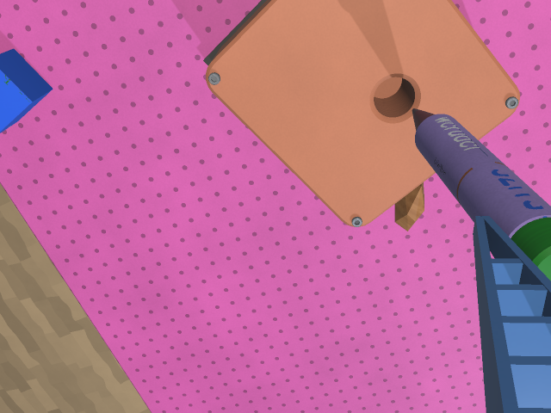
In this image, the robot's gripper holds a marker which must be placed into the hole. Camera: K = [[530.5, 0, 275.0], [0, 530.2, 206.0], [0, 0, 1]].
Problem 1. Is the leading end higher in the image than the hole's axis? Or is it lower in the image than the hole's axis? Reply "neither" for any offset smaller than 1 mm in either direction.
Lower

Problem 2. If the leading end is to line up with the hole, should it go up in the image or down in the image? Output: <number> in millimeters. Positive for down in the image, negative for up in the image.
-4

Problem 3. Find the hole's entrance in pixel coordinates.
(395, 99)

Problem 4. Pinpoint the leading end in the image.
(414, 110)

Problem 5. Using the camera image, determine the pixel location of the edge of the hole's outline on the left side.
(374, 98)

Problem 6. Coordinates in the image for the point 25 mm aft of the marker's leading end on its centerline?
(432, 129)

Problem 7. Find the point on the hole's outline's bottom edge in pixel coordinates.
(393, 118)

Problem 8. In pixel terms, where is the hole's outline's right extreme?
(415, 99)

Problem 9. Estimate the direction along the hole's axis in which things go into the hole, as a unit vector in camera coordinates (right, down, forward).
[0.03, -0.45, 0.89]

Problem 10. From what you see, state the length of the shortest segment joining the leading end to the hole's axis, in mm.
9
